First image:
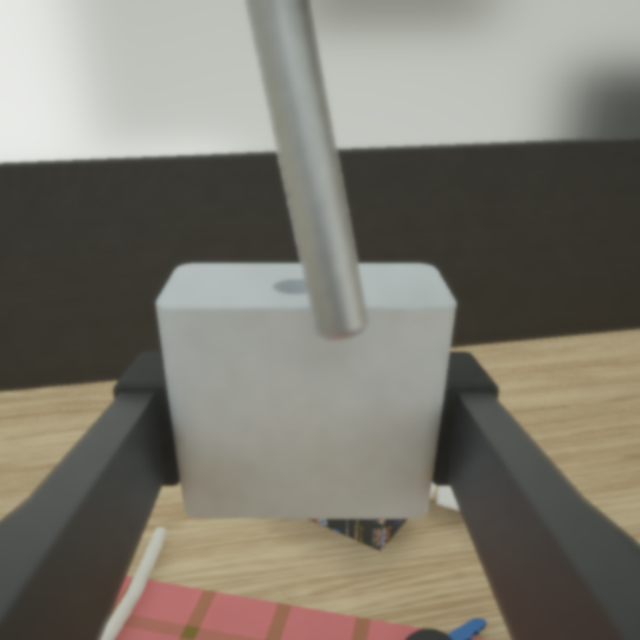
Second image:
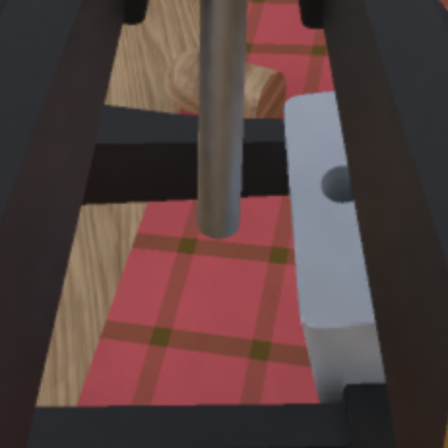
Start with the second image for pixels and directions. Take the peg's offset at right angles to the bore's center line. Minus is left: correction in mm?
16.8 mm
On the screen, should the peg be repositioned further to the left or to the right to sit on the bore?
It should be repositioned further to the right.
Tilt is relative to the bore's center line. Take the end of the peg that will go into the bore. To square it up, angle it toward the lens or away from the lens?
Away from the lens
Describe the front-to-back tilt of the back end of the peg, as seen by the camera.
Leaning away from the camera
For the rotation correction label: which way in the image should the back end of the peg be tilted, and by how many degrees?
Left, 12.2°
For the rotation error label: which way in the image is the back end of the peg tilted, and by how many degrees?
Right, 12.2°
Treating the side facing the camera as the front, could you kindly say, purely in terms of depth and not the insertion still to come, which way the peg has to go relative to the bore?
Toward the back
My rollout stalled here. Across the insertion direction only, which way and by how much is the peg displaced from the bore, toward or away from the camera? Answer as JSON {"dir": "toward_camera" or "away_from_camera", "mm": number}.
{"dir": "toward_camera", "mm": 2.9}
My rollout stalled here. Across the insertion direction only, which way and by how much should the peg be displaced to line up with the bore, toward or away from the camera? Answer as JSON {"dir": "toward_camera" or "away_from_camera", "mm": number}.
{"dir": "away_from_camera", "mm": 2.9}
